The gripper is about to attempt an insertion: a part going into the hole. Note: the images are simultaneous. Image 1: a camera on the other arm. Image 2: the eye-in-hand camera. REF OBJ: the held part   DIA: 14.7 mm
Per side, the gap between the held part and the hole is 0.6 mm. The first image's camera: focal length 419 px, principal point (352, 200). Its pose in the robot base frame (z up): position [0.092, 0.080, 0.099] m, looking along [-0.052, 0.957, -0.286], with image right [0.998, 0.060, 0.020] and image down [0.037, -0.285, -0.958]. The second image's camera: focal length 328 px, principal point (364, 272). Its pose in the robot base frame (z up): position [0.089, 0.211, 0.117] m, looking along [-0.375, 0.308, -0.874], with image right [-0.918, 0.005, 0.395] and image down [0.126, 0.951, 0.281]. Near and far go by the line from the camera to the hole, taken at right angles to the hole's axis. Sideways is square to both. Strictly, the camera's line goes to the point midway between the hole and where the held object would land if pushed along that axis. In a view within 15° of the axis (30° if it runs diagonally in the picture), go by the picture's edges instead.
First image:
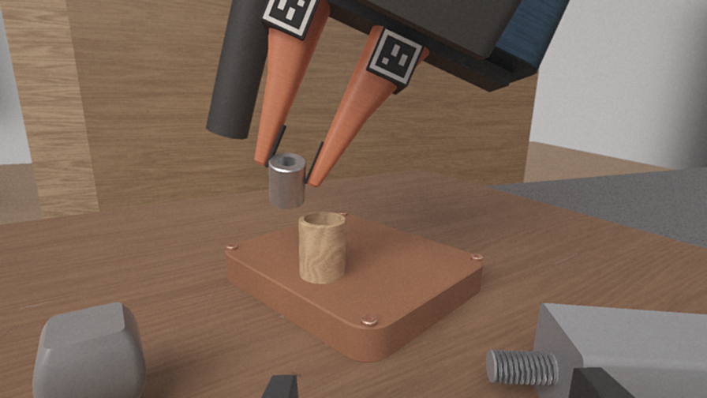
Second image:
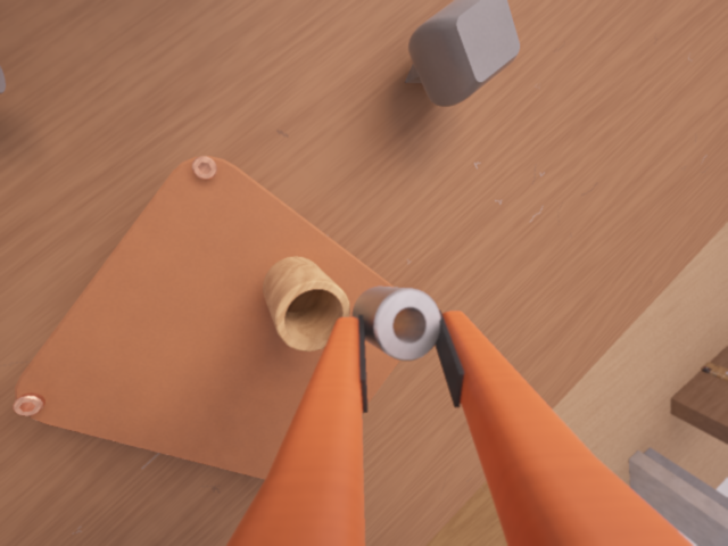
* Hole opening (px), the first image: (322, 218)
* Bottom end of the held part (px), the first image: (287, 198)
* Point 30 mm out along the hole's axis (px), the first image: (322, 148)
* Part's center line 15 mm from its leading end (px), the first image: (287, 168)
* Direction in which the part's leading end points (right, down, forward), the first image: [-0.10, 0.82, 0.57]
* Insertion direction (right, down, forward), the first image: [-0.02, 0.96, 0.29]
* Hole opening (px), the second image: (314, 317)
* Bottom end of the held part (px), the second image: (380, 315)
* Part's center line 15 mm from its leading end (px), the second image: (403, 323)
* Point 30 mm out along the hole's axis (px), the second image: (358, 383)
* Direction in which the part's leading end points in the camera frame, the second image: [-0.28, 0.01, 0.96]
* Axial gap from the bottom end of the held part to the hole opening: 8.7 mm
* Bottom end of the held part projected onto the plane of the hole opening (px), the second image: (366, 302)
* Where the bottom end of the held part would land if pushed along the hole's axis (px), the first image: (287, 218)
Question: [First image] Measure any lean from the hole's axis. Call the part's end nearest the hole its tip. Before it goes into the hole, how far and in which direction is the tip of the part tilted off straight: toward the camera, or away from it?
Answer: 18.7° away from the camera
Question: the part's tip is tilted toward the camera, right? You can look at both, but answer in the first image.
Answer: no
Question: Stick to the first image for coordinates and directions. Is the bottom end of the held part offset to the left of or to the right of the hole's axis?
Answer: Left
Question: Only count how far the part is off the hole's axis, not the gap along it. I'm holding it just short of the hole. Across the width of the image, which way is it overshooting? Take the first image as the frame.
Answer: To the left.
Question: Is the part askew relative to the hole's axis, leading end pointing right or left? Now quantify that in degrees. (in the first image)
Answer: Left, 2.5°
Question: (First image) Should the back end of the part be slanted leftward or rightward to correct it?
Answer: It should be slanted leftward.
